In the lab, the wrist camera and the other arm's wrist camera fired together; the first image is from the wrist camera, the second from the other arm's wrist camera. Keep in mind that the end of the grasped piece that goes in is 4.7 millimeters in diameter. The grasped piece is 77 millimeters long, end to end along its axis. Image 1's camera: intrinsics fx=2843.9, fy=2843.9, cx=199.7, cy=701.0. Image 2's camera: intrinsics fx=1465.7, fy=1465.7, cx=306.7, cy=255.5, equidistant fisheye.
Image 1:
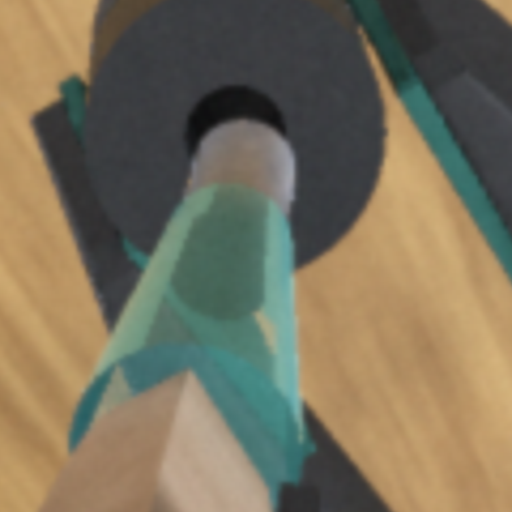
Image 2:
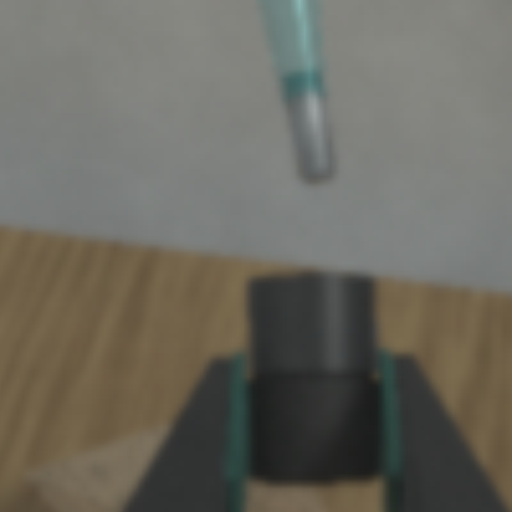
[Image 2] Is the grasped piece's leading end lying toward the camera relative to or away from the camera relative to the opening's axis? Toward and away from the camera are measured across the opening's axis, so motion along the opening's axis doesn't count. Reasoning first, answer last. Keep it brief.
Image 2: tip at [318, 181], opening at [311, 279]
Image 1: tip at [246, 160], opening at [235, 136]
Let g be the gap along the axis, d the offset away from image 2's camera, and s the offset to the right in image 2
s ≈ 1.0 mm
In image 2 it looks 11.7 mm out along the axis: 0.99 g - 0.1 d = 11.7
In image 1 it looks 1.1 mm out along the axis: 0.23 g - 0.9 d - 0.38 s = 1.1
Solving: g = 12.0 mm, d = 1.4 mm
Answer: Away
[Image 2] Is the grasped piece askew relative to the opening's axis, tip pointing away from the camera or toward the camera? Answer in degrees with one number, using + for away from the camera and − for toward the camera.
3
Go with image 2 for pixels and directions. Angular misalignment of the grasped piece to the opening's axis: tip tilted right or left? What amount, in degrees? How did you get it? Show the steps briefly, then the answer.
Tip at [318, 181]
20 mm back along its center line: [291, 20]
If it were straight, that would be at [316, 20]
The difference has a component of 24.6 px left
At about 8.18 px/mm, that's 24.6 / 8.18 = 3.0 mm
Its tail end leans asin(3.0 / 20) = 9° that way, so its tip points right
Answer: Right, 9 deg
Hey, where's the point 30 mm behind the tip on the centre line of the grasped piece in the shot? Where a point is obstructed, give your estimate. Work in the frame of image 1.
[187, 440]
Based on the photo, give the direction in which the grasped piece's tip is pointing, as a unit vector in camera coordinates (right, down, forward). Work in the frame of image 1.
[0.09, -0.51, 0.85]
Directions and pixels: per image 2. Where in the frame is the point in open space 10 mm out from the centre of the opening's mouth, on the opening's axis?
[310, 195]
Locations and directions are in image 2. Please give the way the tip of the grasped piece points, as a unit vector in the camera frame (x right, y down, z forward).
[0.16, 0.98, -0.07]
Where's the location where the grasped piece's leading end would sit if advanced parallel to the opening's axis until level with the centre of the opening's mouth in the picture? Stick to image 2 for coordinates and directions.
[319, 280]
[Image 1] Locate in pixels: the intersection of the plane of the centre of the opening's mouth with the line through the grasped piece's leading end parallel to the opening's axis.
[238, 104]
